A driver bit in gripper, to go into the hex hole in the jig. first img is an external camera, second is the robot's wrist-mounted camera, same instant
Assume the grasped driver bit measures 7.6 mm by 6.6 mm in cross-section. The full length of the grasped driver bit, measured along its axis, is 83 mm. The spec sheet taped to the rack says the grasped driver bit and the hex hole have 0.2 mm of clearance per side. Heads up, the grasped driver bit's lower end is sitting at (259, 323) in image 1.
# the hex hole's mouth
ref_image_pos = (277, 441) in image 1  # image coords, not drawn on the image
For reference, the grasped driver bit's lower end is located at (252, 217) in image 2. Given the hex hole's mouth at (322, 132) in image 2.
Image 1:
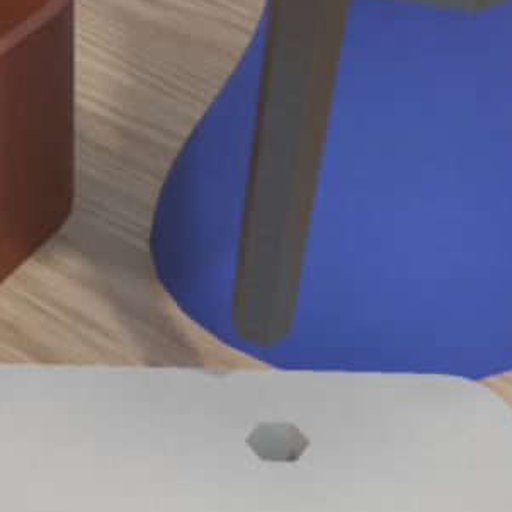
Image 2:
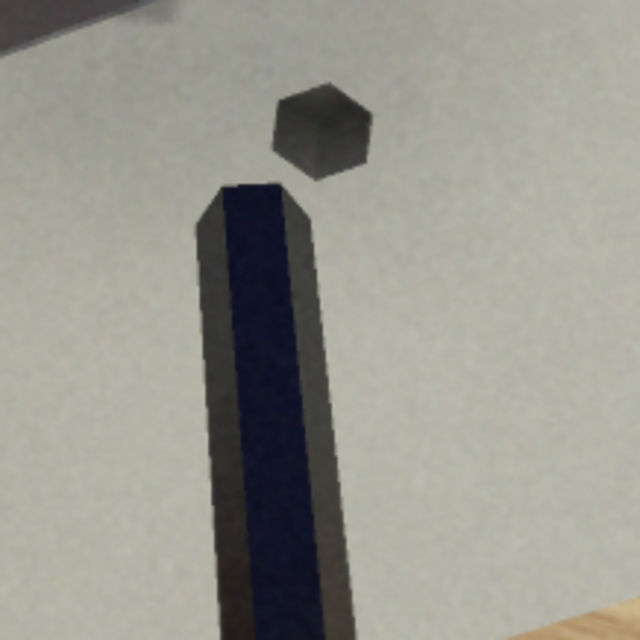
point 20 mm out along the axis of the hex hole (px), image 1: (290, 311)
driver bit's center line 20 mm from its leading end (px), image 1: (276, 211)
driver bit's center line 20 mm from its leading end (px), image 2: (271, 431)
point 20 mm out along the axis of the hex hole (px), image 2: (308, 263)
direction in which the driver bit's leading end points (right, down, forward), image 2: [-0.15, -0.71, 0.69]
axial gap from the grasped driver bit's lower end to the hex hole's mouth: 16.1 mm
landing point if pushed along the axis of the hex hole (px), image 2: (268, 115)
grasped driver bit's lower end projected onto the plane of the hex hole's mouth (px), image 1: (251, 426)
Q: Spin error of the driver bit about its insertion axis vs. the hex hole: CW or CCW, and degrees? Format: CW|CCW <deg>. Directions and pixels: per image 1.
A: CW 22
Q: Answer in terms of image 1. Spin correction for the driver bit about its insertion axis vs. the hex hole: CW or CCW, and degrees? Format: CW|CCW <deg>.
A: CCW 22
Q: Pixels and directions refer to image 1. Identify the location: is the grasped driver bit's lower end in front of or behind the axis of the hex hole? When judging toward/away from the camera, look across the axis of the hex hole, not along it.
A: behind
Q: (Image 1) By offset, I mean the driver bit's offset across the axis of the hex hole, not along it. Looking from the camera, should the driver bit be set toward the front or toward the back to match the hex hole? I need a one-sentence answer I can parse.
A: It should be set toward the front.
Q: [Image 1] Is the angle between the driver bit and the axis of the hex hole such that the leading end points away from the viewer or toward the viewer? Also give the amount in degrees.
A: 15° away
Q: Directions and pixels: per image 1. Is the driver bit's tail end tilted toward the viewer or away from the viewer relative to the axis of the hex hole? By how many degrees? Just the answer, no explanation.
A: 15° toward
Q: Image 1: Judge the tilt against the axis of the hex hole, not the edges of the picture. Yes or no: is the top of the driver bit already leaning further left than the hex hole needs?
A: no
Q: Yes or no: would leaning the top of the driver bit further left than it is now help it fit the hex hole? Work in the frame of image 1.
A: yes
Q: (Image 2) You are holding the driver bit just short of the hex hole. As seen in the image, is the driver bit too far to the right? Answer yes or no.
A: No
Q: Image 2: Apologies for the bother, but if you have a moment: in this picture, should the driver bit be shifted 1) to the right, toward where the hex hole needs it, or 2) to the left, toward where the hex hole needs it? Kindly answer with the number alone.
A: 1
